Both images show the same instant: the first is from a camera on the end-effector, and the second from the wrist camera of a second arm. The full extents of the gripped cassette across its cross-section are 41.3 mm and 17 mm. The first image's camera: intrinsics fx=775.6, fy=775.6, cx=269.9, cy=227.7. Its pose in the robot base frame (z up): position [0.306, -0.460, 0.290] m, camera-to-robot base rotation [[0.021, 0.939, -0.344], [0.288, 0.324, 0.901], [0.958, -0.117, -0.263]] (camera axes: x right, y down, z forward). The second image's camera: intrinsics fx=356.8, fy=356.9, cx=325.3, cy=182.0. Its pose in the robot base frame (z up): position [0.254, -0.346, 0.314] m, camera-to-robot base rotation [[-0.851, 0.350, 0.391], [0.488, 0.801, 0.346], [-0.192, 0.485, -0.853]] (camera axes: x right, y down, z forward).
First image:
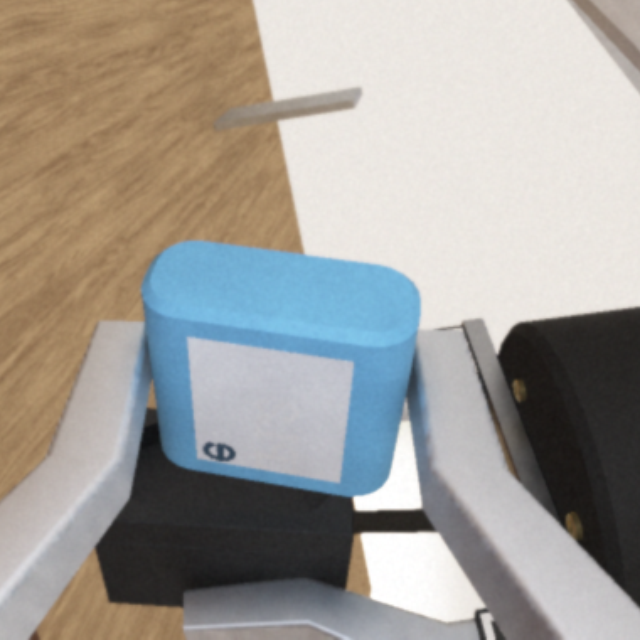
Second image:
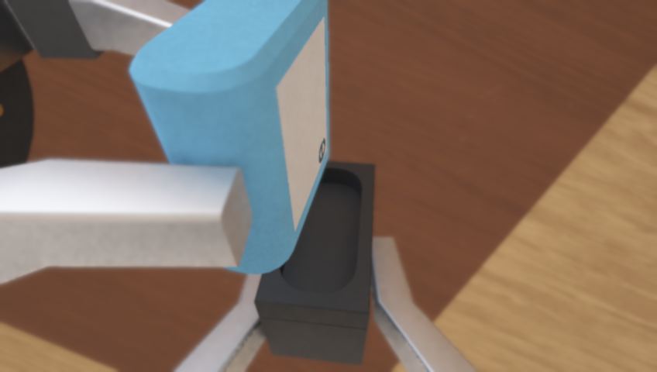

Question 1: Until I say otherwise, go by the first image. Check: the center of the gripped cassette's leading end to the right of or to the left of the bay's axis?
Right

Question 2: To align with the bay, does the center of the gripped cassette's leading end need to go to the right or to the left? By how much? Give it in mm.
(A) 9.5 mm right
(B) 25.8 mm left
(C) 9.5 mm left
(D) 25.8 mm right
C

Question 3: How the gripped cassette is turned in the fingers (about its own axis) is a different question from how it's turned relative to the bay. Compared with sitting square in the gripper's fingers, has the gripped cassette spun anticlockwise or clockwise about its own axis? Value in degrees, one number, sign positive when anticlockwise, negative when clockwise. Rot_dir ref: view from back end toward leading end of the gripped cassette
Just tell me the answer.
-9.2

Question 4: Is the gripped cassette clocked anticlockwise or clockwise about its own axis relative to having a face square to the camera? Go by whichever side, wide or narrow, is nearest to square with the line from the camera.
Clockwise

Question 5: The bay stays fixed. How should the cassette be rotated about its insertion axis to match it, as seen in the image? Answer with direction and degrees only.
counterclockwise 7.3 degrees

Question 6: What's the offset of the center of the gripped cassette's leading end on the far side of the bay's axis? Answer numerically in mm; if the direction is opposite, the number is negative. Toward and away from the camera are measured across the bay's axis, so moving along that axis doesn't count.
-10.0
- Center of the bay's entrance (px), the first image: [227, 465]
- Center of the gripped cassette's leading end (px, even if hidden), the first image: [276, 445]
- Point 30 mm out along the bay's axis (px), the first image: [223, 369]
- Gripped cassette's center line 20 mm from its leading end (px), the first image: [278, 372]
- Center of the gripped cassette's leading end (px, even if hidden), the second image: [276, 195]
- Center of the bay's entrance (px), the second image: [324, 220]
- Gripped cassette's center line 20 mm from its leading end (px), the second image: [264, 121]
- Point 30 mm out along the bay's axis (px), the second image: [322, 136]
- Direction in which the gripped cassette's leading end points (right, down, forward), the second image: [0.02, 0.70, 0.71]
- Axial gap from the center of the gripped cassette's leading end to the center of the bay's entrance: 20.6 mm
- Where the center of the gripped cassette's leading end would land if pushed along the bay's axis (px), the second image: [285, 248]
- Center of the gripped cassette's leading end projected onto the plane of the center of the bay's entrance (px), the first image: [274, 508]

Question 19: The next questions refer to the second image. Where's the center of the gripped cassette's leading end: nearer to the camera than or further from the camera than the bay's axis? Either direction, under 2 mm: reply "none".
Nearer
